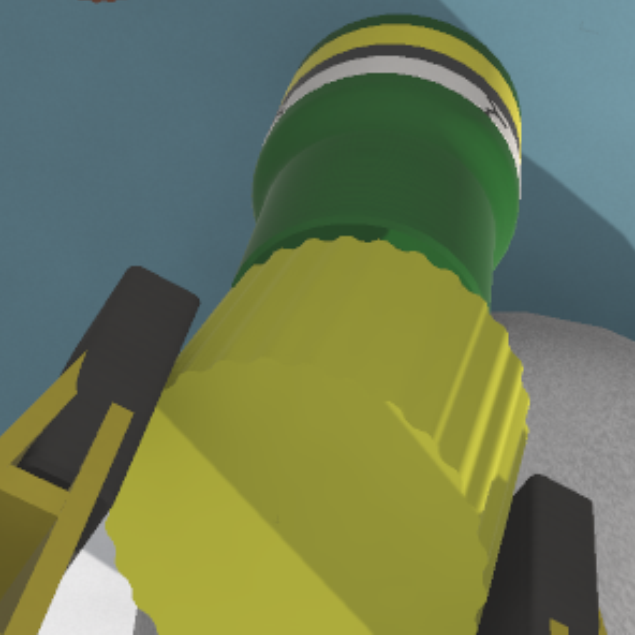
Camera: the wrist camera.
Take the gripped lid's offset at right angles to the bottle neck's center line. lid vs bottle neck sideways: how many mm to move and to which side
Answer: 2.5 mm, left
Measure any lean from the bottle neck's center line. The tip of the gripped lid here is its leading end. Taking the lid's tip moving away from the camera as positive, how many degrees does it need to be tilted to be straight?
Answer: -5°
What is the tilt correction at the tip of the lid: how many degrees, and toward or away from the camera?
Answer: 5° toward the camera
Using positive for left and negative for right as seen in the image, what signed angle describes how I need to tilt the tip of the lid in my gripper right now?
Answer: 11°
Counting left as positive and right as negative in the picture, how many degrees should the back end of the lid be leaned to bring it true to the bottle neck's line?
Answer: -11°
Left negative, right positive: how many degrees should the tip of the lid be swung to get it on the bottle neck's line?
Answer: -11°
